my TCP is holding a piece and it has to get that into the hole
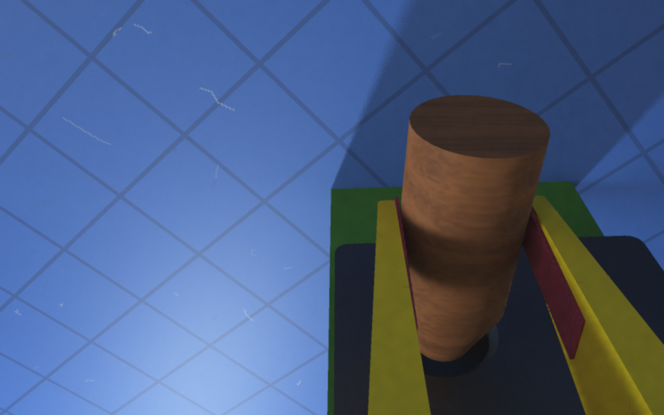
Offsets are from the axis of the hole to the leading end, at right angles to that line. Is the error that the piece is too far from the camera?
No

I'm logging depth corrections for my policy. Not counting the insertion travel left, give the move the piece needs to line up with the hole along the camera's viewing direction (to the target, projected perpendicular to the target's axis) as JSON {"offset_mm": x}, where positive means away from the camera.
{"offset_mm": 6.2}

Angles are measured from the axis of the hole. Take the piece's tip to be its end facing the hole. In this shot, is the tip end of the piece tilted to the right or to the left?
It's tilted to the left.

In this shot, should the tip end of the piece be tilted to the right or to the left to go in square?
It should be tilted to the right.

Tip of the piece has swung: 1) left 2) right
1

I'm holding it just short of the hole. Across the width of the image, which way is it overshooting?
To the right.

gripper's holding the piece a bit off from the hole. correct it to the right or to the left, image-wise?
to the left

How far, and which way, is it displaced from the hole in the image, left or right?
0.9 mm right
